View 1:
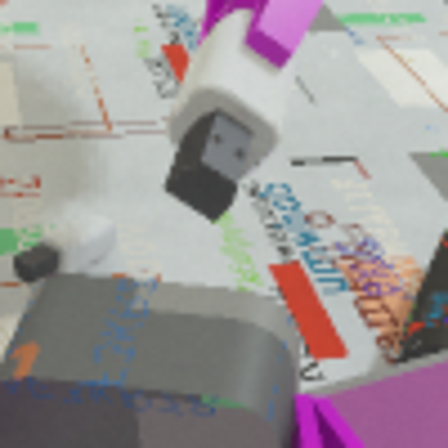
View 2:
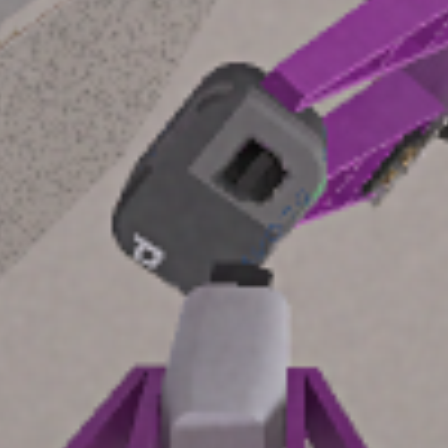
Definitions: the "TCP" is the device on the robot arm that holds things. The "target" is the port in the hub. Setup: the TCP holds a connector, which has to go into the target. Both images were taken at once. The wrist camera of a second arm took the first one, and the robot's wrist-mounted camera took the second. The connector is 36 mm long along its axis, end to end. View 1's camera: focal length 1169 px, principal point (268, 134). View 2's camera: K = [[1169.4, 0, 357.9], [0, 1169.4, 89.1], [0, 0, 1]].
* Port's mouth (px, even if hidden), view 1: (222, 343)
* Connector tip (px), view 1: (204, 191)
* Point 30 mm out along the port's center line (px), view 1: (264, 179)
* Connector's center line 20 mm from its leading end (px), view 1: (232, 101)
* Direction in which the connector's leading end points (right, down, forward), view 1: [-0.15, 0.58, -0.80]
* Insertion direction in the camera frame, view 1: [-0.15, 0.58, -0.80]
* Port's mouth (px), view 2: (254, 174)
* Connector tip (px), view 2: (242, 290)
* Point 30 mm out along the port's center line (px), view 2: (239, 265)
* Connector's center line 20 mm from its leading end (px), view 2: (230, 372)
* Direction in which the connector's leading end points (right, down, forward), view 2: [-0.03, -0.28, 0.96]
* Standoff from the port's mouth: 21.1 mm
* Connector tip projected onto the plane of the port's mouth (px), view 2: (252, 223)
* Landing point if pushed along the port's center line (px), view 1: (166, 310)
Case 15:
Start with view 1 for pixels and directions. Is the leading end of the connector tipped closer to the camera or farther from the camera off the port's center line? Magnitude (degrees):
0 degrees
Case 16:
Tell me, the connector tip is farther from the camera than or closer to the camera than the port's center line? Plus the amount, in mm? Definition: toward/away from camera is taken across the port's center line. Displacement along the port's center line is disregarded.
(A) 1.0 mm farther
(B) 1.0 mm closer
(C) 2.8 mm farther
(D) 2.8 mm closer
D
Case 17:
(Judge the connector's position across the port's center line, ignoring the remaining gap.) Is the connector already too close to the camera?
Yes
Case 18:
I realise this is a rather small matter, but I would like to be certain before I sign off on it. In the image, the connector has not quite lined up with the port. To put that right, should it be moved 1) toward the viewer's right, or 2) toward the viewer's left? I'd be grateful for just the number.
1
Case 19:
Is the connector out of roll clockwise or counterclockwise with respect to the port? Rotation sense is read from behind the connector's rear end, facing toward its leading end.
Counterclockwise
